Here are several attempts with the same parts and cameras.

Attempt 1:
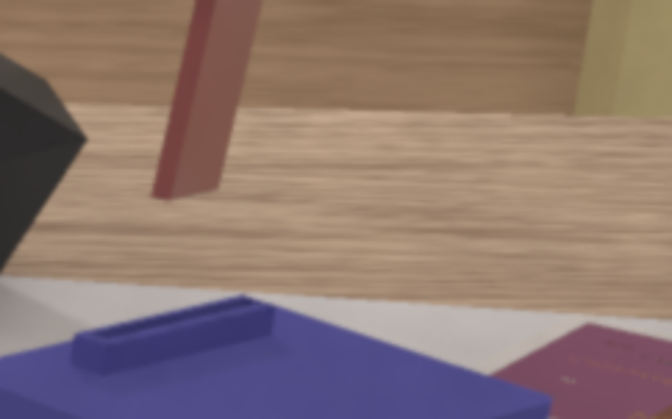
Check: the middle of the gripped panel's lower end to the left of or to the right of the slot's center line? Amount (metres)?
left, 0.0010 m
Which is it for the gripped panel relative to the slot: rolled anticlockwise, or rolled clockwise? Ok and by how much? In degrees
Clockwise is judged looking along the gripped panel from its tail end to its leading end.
anticlockwise, 28°
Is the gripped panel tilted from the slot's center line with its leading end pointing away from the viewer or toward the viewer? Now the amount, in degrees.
toward, 9°
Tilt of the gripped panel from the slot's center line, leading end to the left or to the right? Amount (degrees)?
left, 6°
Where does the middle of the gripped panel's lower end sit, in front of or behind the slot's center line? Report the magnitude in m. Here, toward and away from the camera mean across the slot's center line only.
in front, 0.0068 m
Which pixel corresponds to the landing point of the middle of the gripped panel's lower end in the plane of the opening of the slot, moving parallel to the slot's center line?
(169, 329)

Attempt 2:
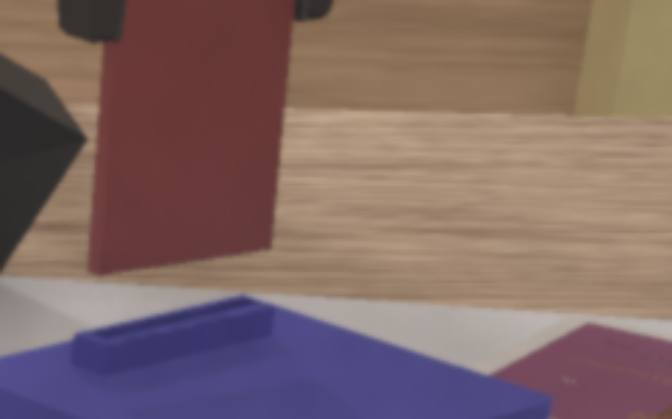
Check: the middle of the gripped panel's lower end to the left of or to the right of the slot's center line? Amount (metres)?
left, 0.0005 m
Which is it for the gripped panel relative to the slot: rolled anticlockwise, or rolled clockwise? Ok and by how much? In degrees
clockwise, 8°
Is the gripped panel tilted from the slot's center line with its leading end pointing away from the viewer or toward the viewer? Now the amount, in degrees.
toward, 2°
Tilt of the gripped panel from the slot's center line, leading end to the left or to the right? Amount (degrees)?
right, 2°
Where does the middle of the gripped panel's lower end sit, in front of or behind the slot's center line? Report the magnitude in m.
behind, 0.0037 m
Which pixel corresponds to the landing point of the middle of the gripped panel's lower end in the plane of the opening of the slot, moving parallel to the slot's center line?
(174, 311)

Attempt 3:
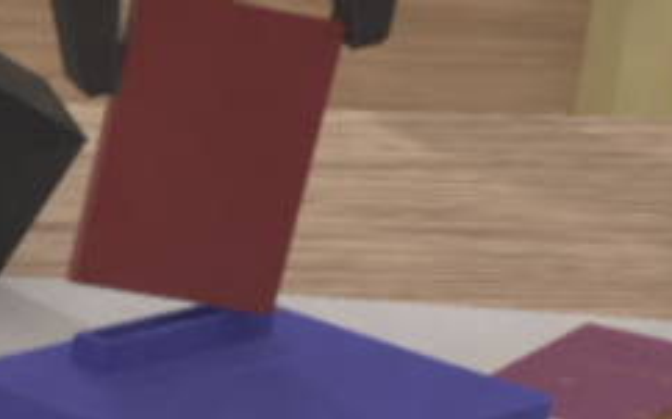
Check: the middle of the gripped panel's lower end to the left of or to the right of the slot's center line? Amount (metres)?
left, 0.0015 m
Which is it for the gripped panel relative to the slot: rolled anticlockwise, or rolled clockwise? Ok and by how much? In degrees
clockwise, 24°
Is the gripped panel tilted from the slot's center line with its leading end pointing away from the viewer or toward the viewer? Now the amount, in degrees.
toward, 11°
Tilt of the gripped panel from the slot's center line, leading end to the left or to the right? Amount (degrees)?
left, 7°
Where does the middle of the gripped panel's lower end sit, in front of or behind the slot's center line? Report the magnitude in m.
in front, 0.0017 m
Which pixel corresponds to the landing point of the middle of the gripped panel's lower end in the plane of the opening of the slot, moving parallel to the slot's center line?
(166, 320)

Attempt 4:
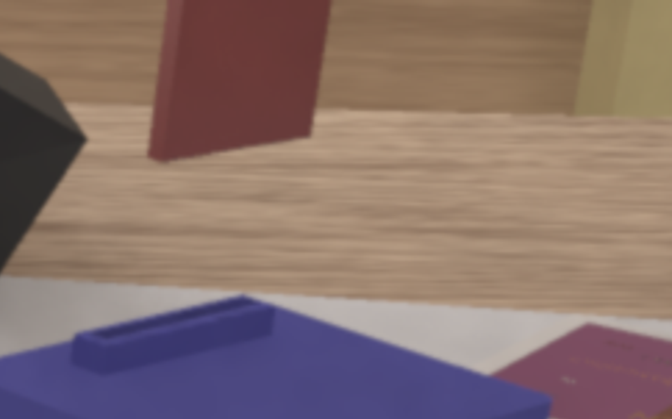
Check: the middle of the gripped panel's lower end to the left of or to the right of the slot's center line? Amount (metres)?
right, 0.0054 m
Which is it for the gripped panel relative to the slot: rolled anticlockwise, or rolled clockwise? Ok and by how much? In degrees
anticlockwise, 1°
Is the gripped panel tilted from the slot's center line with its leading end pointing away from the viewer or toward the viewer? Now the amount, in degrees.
toward, 1°
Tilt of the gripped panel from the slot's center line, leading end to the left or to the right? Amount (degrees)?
left, 1°
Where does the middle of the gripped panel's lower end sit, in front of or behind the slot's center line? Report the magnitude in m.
behind, 0.0036 m
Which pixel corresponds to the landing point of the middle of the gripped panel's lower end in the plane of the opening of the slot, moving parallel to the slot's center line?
(209, 314)

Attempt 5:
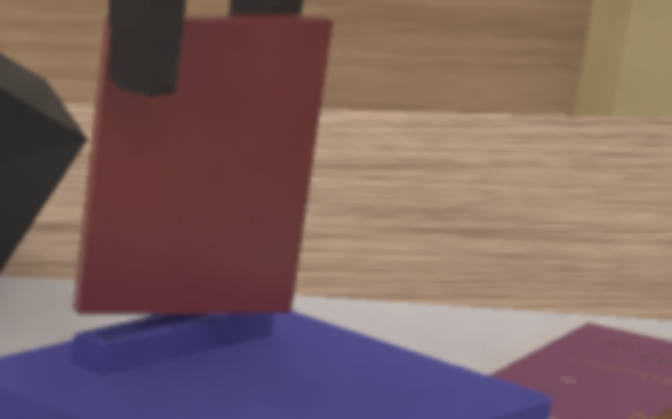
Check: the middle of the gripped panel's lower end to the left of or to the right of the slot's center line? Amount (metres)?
right, 0.0008 m
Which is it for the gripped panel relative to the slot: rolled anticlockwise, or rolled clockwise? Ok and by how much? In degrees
clockwise, 29°
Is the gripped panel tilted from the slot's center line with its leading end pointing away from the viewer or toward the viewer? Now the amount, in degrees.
0°
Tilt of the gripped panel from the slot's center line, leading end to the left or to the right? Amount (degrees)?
0°
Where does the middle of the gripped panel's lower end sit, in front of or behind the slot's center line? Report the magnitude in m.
in front, 0.0025 m
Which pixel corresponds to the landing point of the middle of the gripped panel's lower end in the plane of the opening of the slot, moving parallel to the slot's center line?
(180, 322)

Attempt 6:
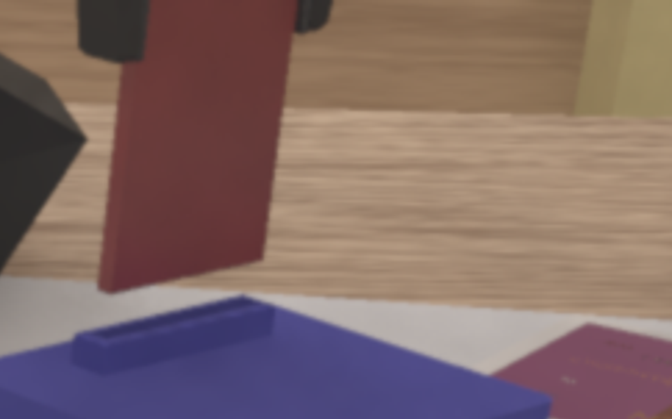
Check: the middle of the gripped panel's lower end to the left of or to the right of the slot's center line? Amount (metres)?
0.0000 m
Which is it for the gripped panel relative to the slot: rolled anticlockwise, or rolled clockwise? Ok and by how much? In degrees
0°
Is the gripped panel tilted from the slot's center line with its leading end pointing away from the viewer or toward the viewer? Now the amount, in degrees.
0°
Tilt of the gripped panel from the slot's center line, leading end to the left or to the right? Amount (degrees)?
0°
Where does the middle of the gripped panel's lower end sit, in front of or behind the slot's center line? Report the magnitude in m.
0.0000 m
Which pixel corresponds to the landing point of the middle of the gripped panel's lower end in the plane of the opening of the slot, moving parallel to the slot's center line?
(176, 317)

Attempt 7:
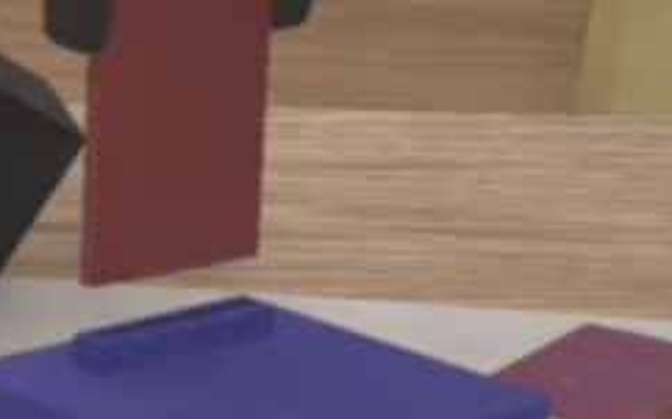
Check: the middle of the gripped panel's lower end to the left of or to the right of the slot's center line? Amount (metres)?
left, 0.0019 m
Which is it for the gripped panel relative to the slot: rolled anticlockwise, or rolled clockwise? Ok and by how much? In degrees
clockwise, 4°
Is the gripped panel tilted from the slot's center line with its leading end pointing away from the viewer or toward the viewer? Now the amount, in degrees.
toward, 3°
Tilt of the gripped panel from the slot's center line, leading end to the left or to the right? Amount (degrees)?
right, 4°
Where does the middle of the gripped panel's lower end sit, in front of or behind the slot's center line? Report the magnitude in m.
in front, 0.0020 m
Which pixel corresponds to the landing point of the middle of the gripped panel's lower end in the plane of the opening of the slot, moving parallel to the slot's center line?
(164, 320)

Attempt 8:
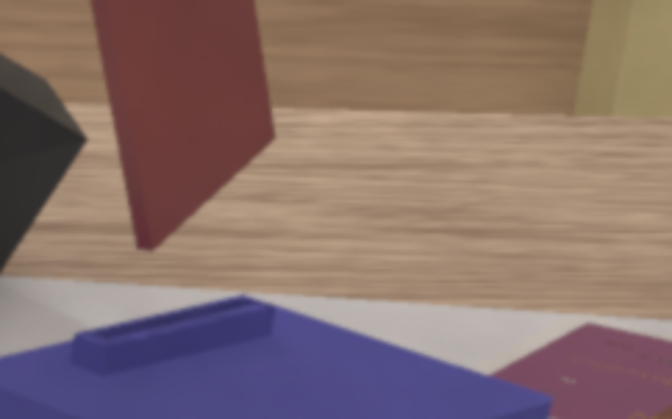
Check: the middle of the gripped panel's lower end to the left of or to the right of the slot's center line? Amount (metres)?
right, 0.0027 m
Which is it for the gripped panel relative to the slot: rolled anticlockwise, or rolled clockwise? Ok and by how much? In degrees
anticlockwise, 9°
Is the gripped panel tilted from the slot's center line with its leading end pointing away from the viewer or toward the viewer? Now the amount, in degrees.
away, 15°
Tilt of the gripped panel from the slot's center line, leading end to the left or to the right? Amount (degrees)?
right, 15°
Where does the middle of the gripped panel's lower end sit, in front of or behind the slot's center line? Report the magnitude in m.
behind, 0.0023 m
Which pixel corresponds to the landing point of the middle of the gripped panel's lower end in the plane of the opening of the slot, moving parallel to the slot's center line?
(192, 315)
